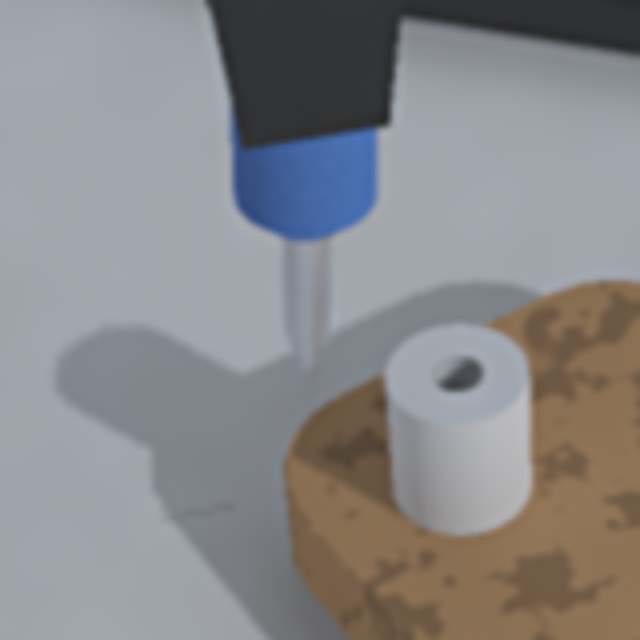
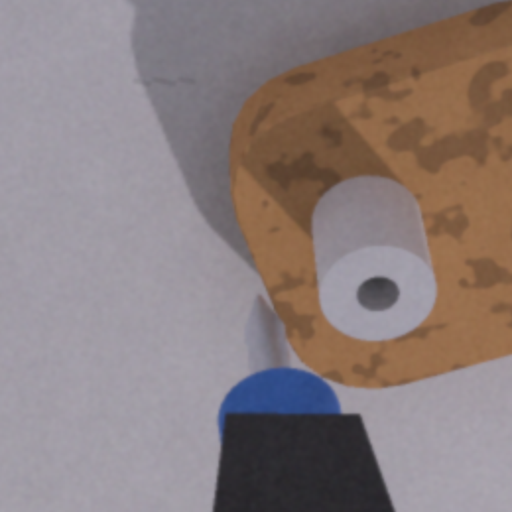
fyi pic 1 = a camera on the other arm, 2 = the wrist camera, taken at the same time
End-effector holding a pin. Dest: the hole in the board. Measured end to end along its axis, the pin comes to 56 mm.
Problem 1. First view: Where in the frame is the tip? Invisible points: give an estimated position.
[309, 380]
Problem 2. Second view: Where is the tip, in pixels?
[258, 296]
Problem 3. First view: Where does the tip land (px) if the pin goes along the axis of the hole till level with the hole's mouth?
[310, 394]
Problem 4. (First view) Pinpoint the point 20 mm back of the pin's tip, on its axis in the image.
[305, 162]
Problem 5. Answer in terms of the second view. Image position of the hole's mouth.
[377, 294]
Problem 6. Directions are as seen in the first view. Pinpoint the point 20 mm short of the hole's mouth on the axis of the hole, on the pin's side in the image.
[447, 167]
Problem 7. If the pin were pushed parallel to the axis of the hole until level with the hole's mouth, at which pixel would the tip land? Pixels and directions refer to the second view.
[258, 287]
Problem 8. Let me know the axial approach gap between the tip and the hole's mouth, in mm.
1.4 mm
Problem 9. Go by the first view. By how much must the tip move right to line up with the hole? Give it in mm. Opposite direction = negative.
10.8
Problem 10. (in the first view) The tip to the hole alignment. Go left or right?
Right
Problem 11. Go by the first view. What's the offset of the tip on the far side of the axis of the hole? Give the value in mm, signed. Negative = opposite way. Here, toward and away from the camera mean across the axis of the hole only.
-0.9
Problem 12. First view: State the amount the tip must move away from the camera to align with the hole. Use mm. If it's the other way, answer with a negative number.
0.9
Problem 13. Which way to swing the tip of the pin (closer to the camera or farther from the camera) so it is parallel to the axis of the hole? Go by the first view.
Farther
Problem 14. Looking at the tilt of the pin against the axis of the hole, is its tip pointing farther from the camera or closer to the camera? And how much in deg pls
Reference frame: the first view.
Closer, 2 degrees
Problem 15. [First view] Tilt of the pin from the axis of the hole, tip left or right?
Left
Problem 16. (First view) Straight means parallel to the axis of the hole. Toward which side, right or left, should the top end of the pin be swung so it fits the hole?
left
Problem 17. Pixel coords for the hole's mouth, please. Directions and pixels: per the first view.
[457, 373]
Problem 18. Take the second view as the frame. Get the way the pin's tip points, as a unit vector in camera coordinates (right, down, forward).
[-0.07, -0.52, 0.85]
